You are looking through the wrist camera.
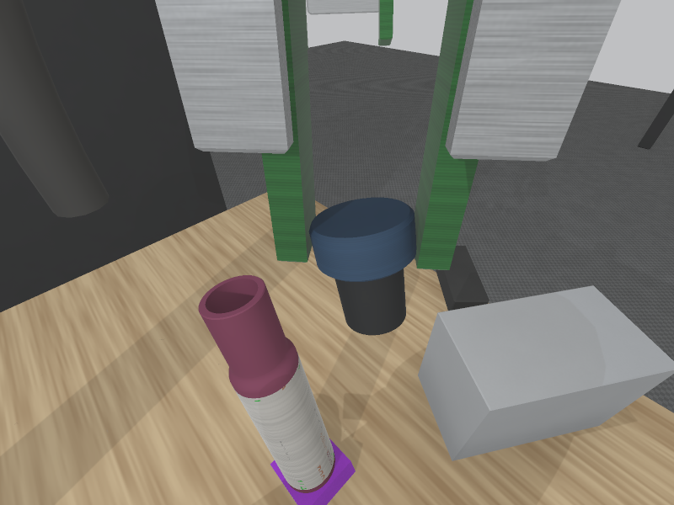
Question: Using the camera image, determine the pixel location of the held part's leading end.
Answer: (375, 313)
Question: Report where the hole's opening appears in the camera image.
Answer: (232, 294)
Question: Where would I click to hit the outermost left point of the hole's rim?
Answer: (205, 303)
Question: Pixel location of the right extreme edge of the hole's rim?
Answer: (257, 286)
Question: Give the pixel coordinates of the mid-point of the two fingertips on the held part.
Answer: (362, 249)
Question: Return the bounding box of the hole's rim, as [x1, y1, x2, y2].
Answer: [205, 278, 257, 313]
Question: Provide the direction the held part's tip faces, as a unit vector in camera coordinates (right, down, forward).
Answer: [0.18, 0.87, 0.47]
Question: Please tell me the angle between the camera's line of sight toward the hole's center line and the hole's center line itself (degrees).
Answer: 57.8
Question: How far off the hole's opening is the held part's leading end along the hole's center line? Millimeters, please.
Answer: 0.7 mm
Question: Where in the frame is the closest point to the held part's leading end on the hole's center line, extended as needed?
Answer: (231, 293)
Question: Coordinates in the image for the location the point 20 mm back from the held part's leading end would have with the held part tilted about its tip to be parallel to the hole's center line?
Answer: (366, 258)
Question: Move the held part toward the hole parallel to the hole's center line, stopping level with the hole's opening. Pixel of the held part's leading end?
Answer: (375, 315)
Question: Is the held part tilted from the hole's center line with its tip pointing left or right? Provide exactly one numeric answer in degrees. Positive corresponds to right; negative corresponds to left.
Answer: -1.3
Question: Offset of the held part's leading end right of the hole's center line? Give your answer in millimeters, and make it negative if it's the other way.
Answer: 42.4
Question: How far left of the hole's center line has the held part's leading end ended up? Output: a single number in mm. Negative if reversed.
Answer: -42.4
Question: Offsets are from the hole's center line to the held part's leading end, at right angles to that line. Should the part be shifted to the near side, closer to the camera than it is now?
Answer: No
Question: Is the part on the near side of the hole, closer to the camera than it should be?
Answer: Yes
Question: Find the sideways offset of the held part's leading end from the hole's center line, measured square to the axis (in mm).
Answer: 55.7
